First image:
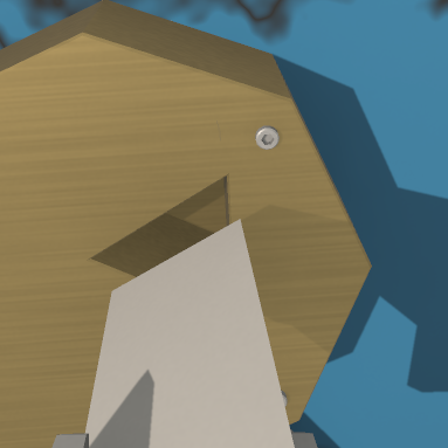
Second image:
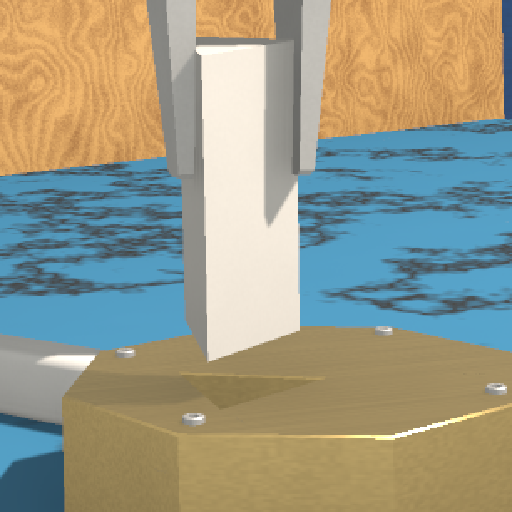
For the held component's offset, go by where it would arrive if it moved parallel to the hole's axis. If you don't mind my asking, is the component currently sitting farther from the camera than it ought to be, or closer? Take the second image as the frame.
closer
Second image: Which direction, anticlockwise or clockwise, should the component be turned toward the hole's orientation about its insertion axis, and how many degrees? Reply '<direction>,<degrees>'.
anticlockwise,5
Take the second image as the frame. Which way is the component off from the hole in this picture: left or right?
left
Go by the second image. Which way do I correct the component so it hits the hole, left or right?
right
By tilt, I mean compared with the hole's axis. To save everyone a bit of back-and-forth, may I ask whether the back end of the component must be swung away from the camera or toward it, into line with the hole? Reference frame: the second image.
Away
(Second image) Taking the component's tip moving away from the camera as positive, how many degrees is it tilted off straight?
8°
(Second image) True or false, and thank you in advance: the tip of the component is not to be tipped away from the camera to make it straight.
True
